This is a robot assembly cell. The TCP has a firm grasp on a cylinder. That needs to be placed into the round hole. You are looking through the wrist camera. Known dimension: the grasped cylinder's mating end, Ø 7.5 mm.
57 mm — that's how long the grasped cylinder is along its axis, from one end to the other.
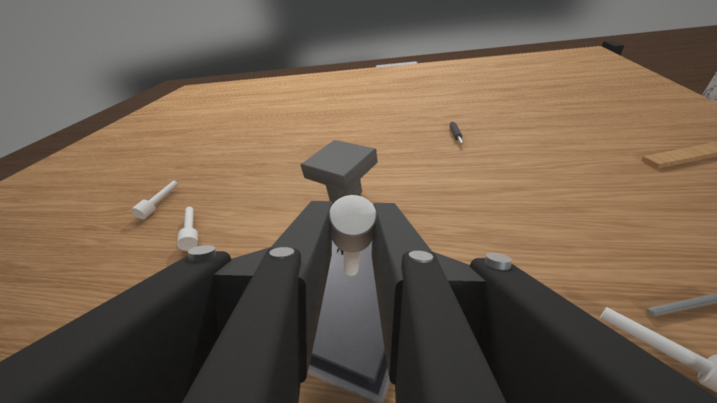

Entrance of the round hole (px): (342, 250)
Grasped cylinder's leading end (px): (351, 268)
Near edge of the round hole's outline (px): (343, 254)
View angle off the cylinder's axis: 18.7°
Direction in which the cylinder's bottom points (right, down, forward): [-0.03, 0.53, 0.85]
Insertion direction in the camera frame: [0.13, 0.77, 0.63]
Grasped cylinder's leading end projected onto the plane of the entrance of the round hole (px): (358, 299)
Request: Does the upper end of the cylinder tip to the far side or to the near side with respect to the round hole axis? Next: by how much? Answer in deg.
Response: Near side, 20.4°
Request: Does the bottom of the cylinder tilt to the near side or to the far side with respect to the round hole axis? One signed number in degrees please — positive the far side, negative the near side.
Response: 20.4
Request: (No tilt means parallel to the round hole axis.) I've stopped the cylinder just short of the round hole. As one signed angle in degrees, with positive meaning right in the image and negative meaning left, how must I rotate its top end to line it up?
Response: -4.7°
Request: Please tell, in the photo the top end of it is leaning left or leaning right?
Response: right
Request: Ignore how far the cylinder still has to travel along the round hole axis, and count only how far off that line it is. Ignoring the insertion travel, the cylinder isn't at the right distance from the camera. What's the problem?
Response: It's too close to the camera.
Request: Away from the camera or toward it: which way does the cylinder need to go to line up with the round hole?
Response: away
